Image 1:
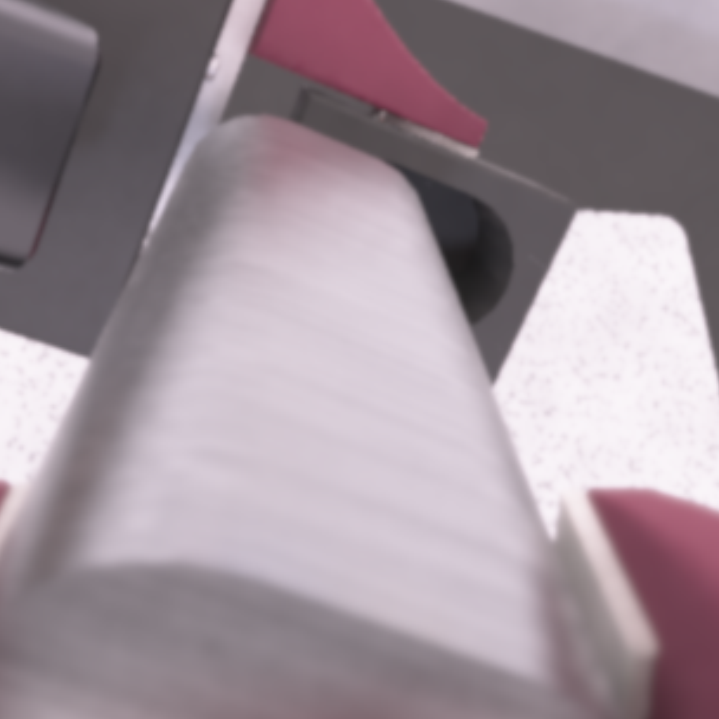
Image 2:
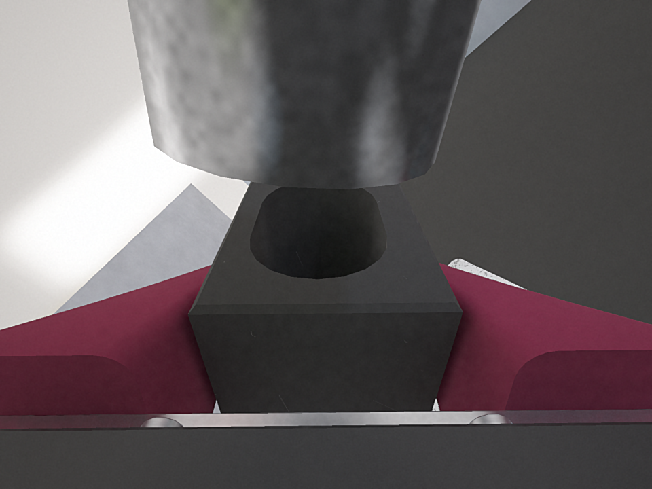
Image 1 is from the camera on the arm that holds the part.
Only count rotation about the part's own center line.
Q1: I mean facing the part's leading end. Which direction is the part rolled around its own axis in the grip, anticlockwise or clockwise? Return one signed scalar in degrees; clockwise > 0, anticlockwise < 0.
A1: -23
